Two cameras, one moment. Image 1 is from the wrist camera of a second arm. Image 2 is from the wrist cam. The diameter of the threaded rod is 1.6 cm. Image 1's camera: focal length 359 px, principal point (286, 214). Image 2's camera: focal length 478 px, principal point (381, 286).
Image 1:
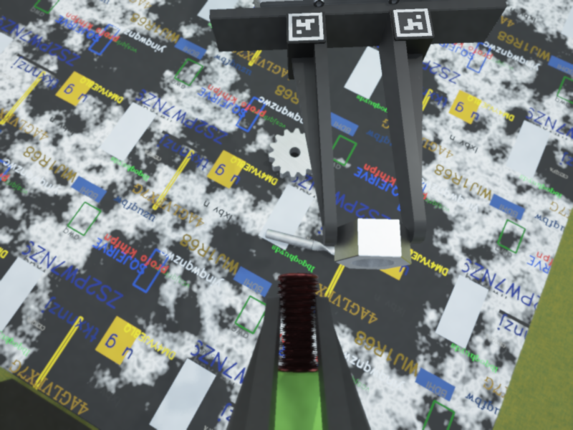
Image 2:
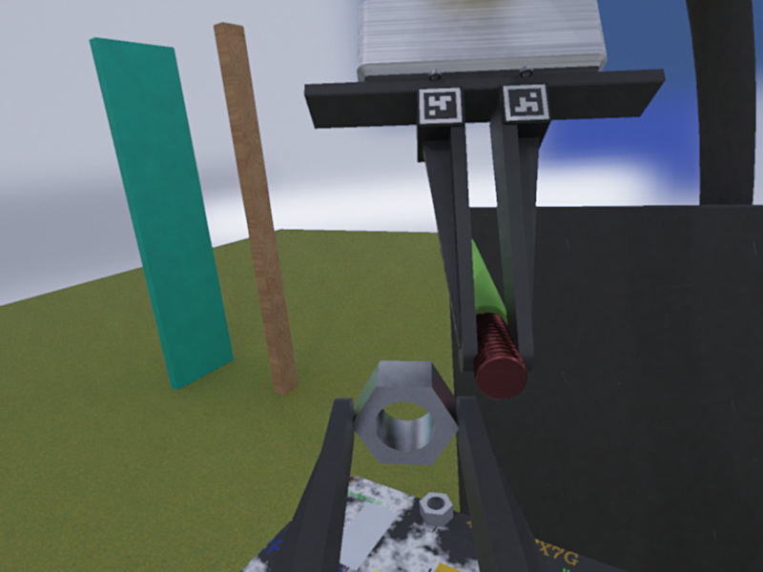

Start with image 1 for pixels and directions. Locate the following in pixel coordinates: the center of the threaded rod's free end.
(298, 275)

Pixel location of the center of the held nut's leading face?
(372, 263)

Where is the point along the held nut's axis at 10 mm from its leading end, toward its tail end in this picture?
(371, 238)

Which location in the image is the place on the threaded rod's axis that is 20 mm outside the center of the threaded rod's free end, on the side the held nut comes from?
(297, 225)

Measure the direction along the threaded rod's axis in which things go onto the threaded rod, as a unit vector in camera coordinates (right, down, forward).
[0.00, 0.95, -0.31]

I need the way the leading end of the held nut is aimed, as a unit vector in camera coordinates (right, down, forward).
[-0.04, 0.95, -0.32]

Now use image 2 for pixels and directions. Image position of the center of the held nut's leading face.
(406, 397)

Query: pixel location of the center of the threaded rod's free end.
(501, 378)

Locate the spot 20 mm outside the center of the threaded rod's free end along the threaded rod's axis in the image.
(515, 419)

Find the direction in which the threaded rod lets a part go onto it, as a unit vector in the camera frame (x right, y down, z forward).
[0.05, -0.36, 0.93]

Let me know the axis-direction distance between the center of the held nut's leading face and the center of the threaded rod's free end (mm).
5.4 mm

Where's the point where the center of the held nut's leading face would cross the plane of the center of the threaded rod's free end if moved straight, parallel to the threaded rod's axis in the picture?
(406, 387)

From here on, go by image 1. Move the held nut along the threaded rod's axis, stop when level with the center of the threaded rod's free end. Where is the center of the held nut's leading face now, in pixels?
(373, 277)

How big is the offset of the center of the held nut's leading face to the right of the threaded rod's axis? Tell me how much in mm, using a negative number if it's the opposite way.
28.5

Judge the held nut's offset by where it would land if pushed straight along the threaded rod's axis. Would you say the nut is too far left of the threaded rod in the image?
No

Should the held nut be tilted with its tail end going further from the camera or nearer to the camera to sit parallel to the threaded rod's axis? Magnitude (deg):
nearer, 1°

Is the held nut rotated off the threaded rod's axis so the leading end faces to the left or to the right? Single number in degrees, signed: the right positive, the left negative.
-2

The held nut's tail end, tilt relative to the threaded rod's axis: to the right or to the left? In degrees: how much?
right, 2°

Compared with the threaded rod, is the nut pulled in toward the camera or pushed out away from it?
Pushed out

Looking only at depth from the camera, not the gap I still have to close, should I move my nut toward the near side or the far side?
Toward the near side.
